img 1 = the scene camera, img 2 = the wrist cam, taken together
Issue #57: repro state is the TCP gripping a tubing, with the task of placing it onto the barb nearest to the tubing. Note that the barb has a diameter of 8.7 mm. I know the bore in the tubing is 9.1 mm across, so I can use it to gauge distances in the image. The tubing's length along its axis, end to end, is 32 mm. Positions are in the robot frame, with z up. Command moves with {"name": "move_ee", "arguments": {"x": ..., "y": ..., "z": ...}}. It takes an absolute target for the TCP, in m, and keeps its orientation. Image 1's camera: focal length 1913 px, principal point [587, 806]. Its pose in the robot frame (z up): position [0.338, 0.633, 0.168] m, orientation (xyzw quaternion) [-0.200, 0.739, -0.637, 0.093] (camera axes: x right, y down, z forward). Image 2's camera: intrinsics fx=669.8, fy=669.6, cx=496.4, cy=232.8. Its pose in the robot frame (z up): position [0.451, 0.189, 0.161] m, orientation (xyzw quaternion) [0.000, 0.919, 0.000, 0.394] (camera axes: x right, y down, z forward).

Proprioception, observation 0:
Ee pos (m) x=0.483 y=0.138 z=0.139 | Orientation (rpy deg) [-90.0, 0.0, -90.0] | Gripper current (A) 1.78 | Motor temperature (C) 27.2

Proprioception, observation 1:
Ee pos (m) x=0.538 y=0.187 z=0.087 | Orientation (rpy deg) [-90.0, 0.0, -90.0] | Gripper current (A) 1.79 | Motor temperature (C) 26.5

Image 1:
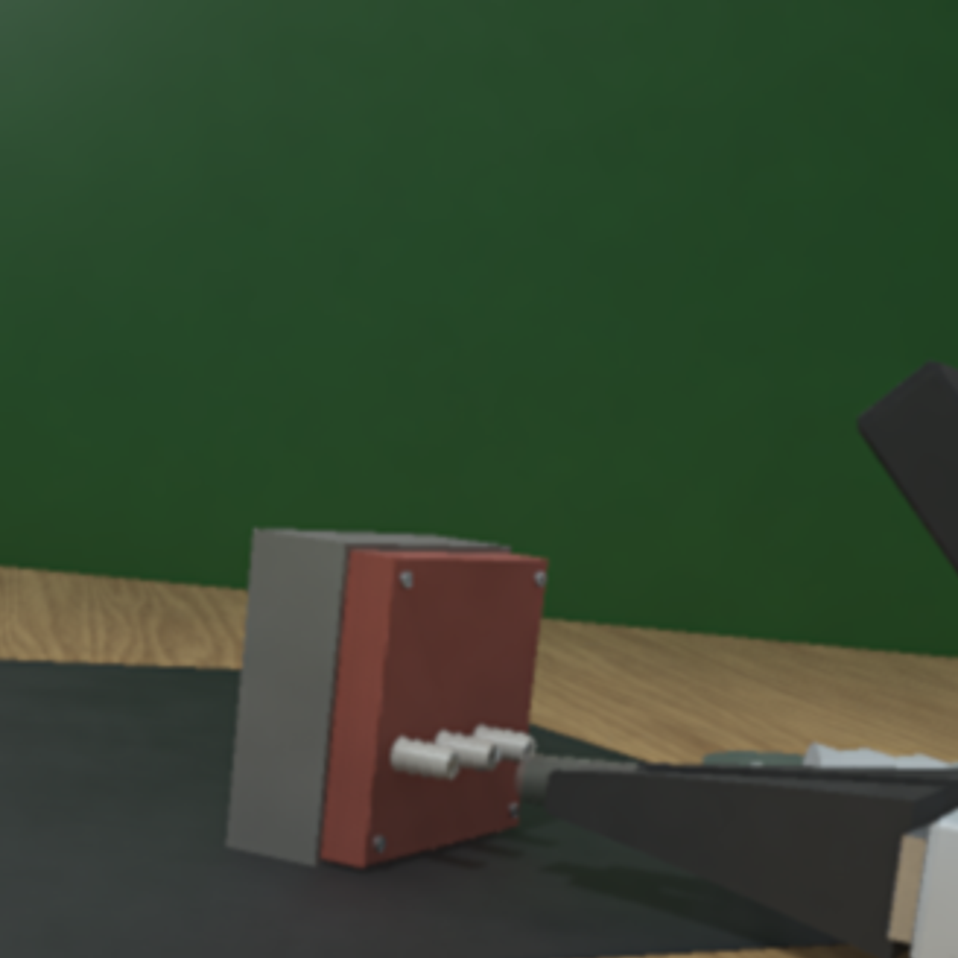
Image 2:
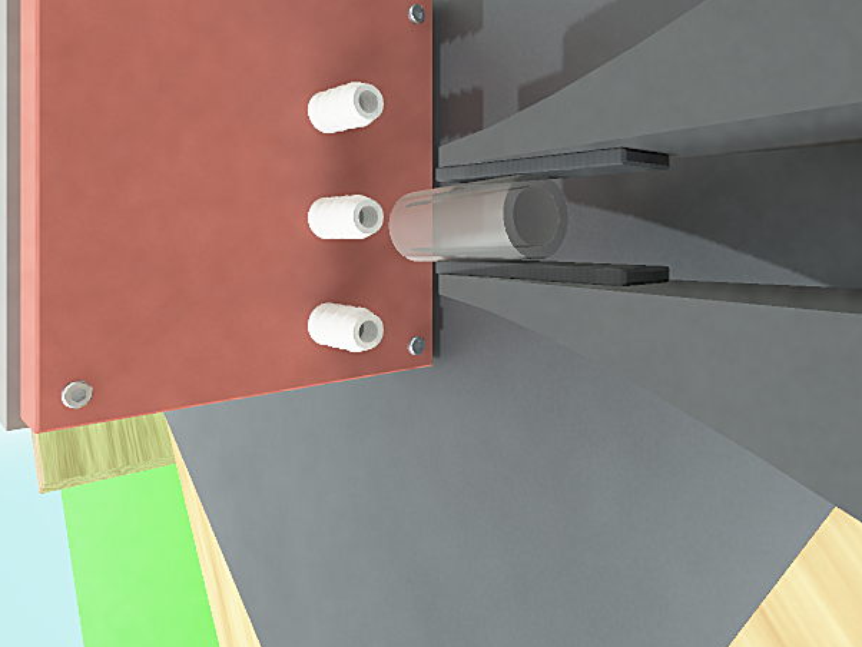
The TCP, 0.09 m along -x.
{"name": "move_ee", "arguments": {"x": 0.448, "y": 0.187, "z": 0.087}}

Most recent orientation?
[-90.0, 0.0, -90.0]
